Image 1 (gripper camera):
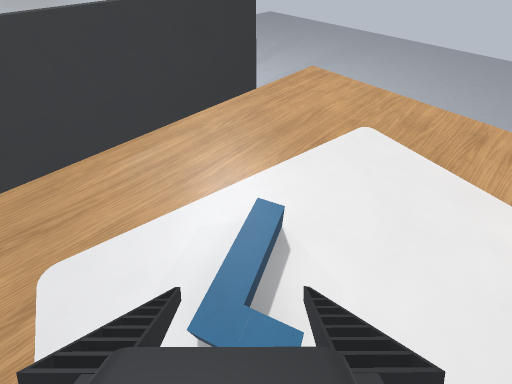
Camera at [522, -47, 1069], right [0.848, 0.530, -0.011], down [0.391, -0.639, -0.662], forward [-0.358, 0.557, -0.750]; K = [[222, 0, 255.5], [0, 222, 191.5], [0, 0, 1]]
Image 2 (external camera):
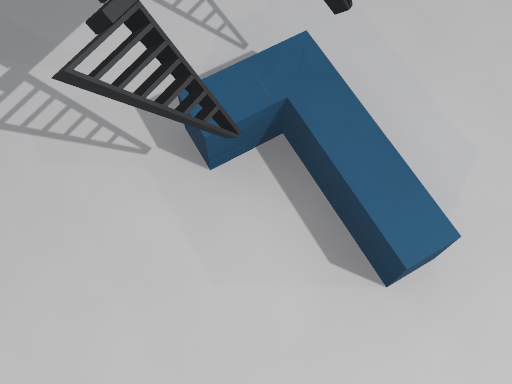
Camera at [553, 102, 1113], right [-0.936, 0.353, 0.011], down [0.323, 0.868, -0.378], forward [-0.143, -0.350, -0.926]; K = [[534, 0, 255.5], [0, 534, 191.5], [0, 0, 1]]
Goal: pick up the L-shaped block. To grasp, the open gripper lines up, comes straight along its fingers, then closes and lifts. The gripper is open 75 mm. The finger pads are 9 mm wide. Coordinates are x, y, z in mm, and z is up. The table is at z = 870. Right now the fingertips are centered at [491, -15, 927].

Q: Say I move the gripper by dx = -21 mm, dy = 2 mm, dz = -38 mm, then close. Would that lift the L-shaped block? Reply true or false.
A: false

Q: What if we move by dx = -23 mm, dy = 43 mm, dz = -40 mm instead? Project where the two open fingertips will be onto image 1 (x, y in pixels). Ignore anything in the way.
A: [208, 250] and [292, 249]
